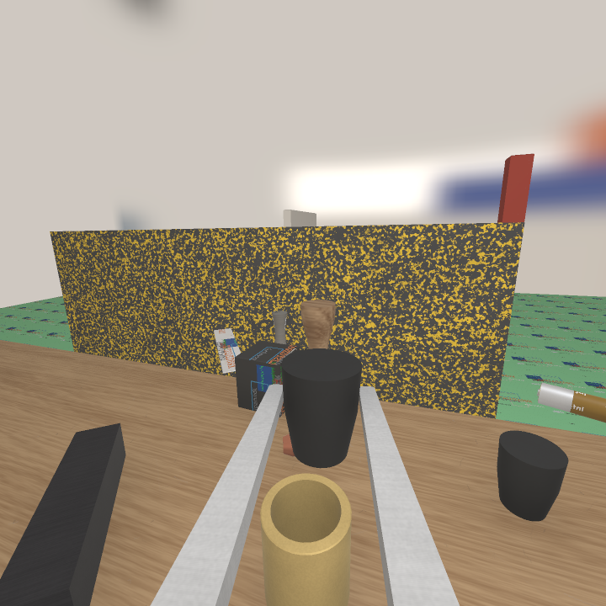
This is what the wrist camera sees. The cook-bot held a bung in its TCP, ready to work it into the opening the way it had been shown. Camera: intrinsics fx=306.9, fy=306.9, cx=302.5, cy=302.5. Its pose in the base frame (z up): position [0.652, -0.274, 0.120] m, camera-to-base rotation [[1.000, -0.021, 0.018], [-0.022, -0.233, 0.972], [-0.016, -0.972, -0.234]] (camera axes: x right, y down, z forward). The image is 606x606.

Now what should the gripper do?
Shift the bung 6 mm left and 2 mm to the near side. Then push it straight in.
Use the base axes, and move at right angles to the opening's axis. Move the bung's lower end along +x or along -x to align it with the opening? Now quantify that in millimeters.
-x, 6 mm
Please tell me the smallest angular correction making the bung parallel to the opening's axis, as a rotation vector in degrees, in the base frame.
[1, -1, 0]
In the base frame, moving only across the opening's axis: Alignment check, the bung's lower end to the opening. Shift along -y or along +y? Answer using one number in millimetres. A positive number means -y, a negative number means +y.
2
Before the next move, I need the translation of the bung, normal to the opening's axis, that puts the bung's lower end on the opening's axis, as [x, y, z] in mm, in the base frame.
[-6.0, -2.2, 0.0]
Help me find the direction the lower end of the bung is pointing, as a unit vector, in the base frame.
[-0.02, -0.02, -1.00]
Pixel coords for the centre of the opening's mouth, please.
(305, 507)
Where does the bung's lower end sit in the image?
(320, 447)
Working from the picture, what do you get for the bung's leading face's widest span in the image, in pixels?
55 px
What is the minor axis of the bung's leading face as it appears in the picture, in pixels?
37 px
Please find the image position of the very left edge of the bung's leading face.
(292, 447)
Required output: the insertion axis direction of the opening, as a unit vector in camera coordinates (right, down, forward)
[0.02, 0.97, 0.23]
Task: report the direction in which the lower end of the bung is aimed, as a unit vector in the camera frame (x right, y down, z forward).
[0.00, 0.98, 0.22]
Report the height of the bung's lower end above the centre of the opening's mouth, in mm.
26 mm
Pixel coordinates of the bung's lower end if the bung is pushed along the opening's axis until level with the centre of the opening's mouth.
(320, 502)
